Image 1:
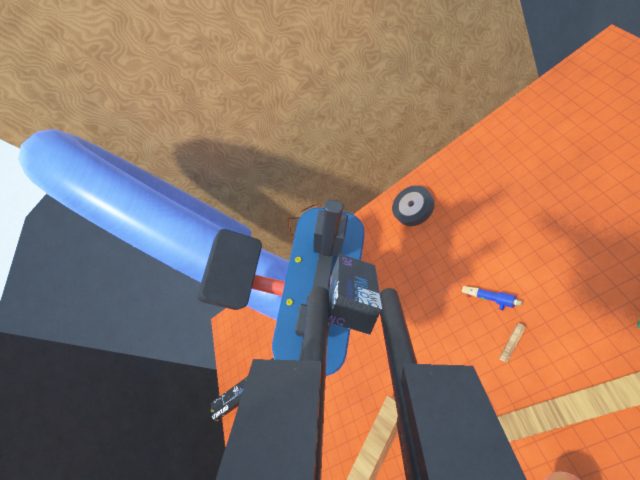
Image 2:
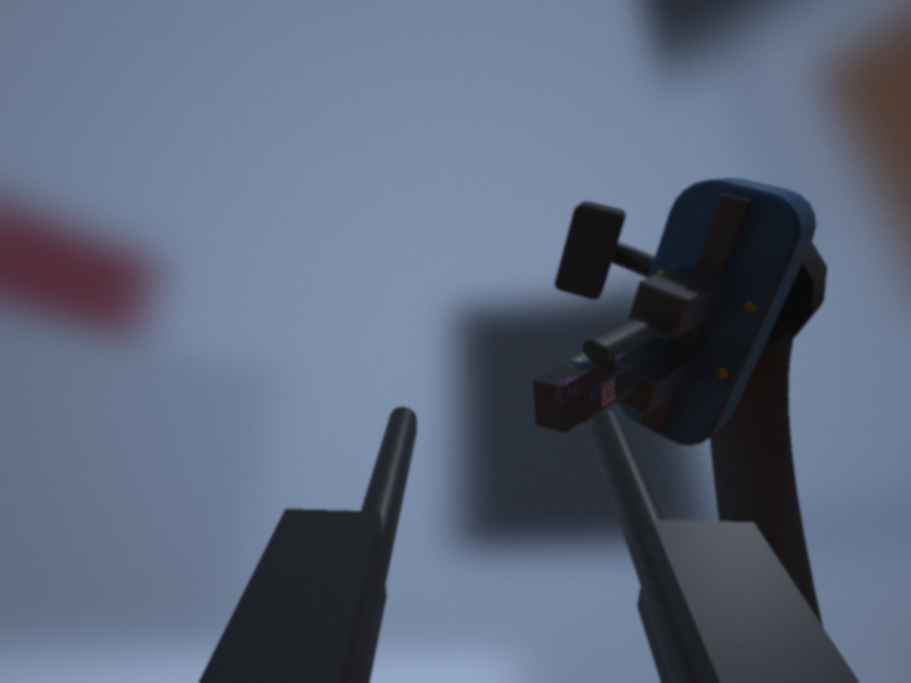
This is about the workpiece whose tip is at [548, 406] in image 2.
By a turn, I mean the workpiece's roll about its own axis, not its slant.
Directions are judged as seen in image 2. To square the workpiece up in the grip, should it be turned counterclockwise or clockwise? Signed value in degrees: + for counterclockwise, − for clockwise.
-17.9
